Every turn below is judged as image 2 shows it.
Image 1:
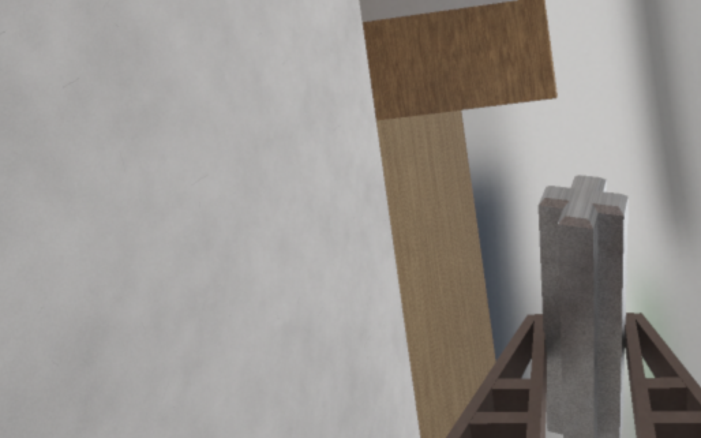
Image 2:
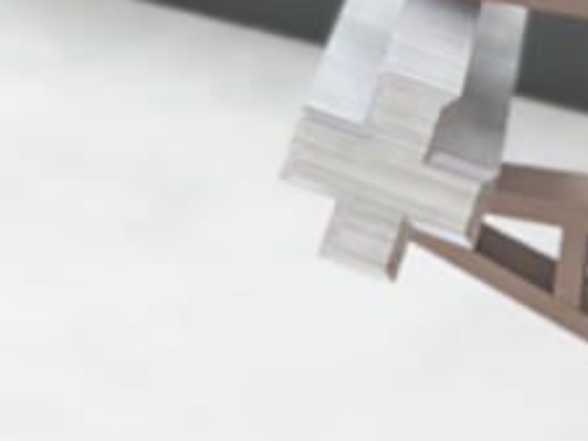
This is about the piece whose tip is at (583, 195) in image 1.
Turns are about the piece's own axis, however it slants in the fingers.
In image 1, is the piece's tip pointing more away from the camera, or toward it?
Toward
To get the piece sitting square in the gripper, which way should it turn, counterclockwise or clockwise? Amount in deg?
Counterclockwise, 12 degrees
